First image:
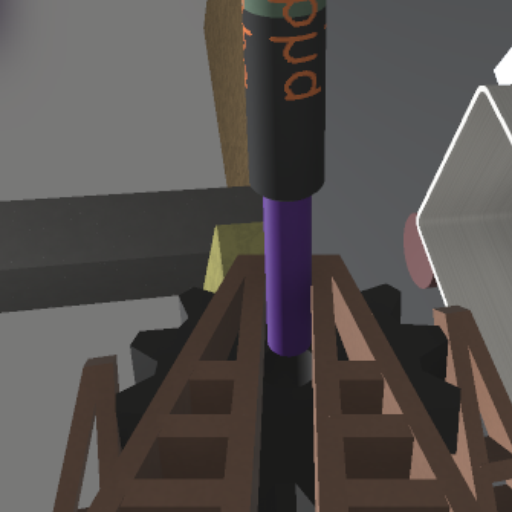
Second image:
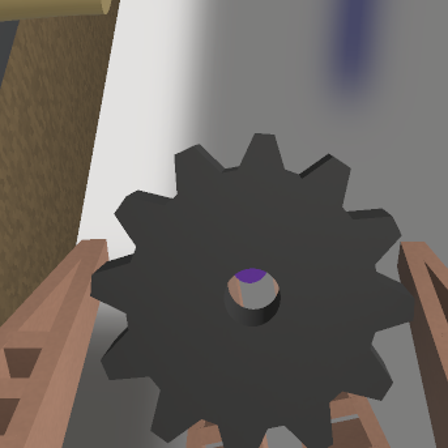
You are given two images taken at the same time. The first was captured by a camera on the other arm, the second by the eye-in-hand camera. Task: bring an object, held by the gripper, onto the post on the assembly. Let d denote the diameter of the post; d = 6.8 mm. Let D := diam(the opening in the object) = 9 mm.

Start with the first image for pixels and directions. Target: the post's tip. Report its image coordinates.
[289, 339]
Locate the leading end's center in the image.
[288, 366]
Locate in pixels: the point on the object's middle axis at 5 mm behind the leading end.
[289, 391]
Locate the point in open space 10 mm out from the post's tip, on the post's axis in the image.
[290, 386]
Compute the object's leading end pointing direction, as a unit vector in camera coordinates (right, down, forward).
[-0.03, -0.93, -0.37]
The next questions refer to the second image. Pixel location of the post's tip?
[249, 263]
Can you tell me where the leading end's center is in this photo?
[253, 282]
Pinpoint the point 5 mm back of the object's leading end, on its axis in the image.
[253, 290]
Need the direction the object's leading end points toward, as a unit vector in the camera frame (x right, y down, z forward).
[0.00, 0.08, 1.00]
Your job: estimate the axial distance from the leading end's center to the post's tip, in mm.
2.4 mm
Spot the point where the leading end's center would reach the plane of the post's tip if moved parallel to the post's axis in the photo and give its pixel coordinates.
[254, 280]
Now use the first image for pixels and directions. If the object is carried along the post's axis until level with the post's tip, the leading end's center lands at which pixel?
[287, 354]
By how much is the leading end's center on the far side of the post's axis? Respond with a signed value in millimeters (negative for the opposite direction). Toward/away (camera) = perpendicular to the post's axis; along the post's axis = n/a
-2.9
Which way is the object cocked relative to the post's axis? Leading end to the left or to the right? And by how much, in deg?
left, 1.0 degrees
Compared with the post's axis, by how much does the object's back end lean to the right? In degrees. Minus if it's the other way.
+1.0
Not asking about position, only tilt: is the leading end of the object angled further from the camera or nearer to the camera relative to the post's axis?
further
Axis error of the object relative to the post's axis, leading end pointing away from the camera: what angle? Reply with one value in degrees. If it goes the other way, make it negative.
+3.4
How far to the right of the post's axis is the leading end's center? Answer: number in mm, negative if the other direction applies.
-0.3
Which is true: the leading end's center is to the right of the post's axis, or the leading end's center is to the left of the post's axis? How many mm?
left, 0.3 mm
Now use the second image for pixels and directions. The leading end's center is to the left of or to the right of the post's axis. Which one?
right
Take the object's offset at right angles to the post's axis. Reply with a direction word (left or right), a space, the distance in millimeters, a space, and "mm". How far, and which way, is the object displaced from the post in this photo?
right 0.8 mm
